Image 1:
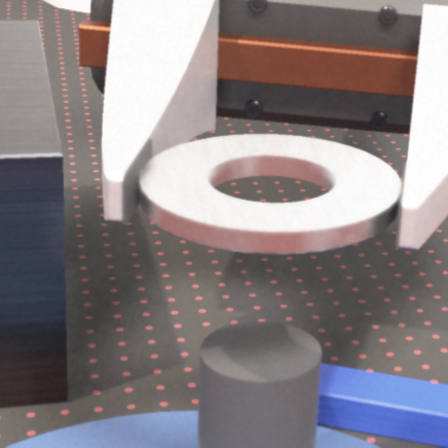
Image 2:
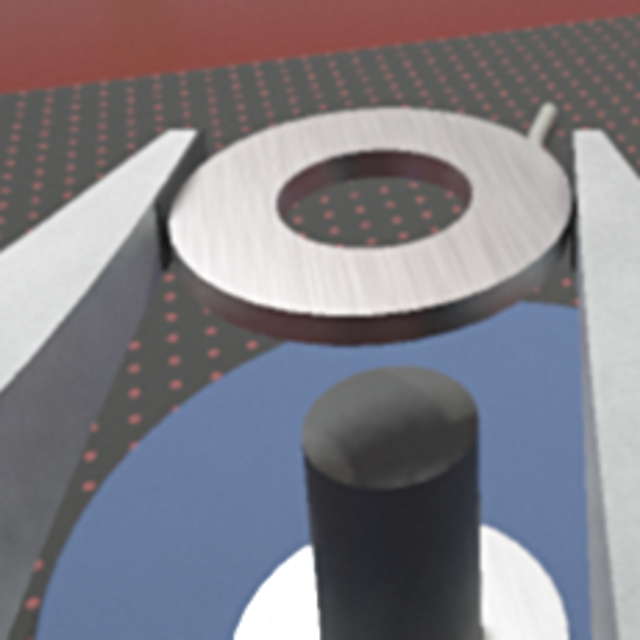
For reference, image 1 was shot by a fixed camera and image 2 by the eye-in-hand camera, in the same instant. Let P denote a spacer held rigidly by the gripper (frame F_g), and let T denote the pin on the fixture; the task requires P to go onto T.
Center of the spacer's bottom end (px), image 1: (271, 199)
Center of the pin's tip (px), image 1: (261, 350)
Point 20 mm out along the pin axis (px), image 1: (265, 262)
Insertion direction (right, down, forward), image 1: [-0.09, 0.93, 0.36]
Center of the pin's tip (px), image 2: (391, 422)
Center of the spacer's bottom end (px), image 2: (376, 225)
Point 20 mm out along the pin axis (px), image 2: (385, 302)
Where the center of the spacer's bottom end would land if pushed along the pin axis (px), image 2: (386, 431)
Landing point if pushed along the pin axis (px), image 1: (264, 346)

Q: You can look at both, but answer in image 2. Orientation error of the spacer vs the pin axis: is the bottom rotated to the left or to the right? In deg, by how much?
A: 1° left

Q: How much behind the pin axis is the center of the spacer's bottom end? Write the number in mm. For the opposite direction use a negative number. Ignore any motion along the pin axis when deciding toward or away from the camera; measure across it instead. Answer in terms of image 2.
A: -1.7

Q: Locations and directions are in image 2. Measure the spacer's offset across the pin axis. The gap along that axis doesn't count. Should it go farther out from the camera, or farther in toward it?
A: Farther out from the camera, 1.7 mm.
